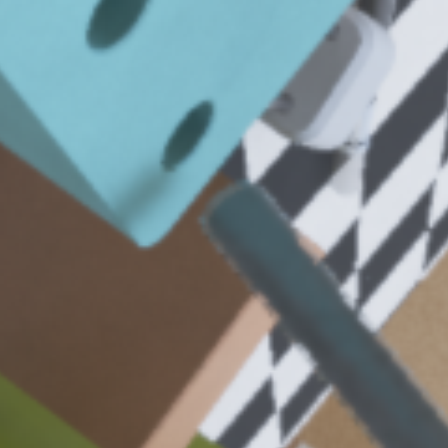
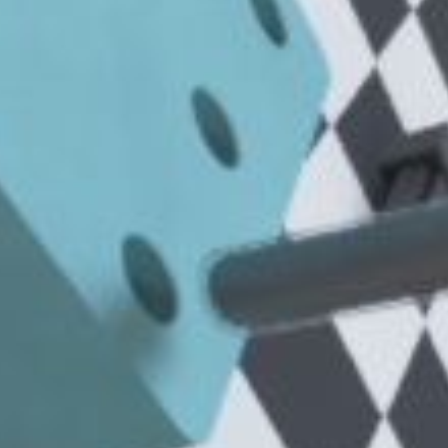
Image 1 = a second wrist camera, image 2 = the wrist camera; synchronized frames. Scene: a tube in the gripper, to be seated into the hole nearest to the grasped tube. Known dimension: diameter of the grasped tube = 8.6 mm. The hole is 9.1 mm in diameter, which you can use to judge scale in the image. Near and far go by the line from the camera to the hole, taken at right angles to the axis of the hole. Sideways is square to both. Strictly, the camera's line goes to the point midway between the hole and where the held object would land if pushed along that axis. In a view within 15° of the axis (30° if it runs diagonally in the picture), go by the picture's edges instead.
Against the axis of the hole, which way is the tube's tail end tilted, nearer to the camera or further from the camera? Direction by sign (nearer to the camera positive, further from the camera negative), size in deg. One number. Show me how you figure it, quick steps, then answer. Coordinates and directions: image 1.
If it were straight, the tube would be seen about 72° from end-on
It's seen about 67° from end-on
Its tail end leans 72 - 67 = 5° nearer to the camera, so its tip points further from the camera
Final answer: 5
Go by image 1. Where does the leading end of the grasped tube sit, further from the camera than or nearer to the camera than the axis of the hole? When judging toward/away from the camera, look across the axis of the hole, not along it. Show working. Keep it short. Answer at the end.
Image 1: tip at (228, 202), hole at (189, 136)
Image 2: tip at (225, 294), hole at (152, 279)
Let g be the gap along the axis, d the offset away from image 1's camera, and s the offset downward in image 1
s ≈ 3.6 mm
In image 1 it looks 7.7 mm out along the axis: 0.94 g + 0.35 d = 7.7
In image 2 it looks 3.3 mm across the axis (down is positive): 0.83 d + 0.56 s = 3.3
Solving: g = 7.6 mm, d = 1.5 mm
Final answer: Further
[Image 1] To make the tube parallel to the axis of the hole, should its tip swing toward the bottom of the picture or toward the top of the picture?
Down
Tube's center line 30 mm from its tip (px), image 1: (387, 402)
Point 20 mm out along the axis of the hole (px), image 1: (329, 238)
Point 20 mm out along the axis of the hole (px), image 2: (333, 223)
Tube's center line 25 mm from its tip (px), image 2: (435, 251)
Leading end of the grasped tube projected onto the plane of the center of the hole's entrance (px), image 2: (157, 315)
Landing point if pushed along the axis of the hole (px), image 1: (175, 164)
